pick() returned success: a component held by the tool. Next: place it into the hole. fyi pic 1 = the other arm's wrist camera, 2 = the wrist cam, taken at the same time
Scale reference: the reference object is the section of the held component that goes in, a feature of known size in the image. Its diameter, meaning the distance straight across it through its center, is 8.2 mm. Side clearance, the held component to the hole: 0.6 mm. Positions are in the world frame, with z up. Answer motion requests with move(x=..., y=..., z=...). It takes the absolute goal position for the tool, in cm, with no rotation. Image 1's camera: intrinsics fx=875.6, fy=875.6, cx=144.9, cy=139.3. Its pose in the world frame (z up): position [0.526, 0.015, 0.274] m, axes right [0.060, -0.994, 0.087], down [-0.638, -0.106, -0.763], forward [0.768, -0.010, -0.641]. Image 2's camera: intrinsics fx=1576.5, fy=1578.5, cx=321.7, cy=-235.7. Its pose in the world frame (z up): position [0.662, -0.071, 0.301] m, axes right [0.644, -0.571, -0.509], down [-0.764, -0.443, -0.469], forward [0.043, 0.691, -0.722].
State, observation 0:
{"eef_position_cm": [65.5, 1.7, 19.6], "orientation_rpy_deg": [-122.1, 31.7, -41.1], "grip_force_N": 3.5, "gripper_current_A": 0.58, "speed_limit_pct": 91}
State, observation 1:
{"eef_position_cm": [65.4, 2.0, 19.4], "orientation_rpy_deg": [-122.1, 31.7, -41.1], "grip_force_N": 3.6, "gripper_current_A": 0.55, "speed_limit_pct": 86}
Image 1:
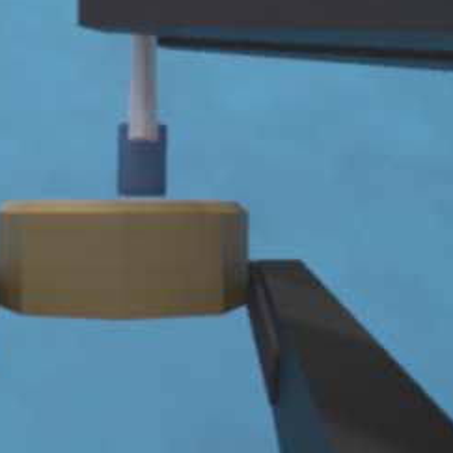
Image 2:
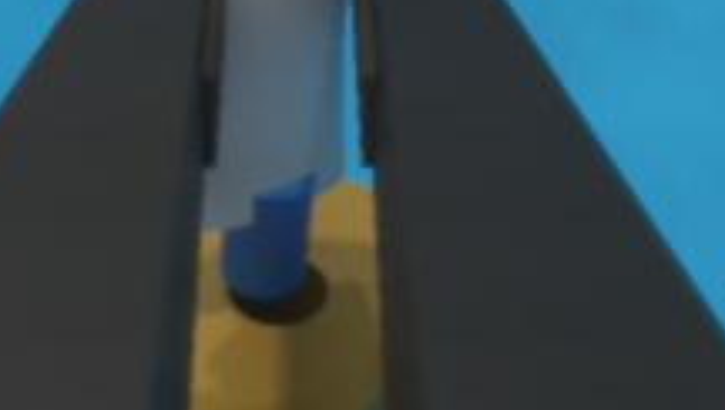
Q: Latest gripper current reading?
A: 0.55 A
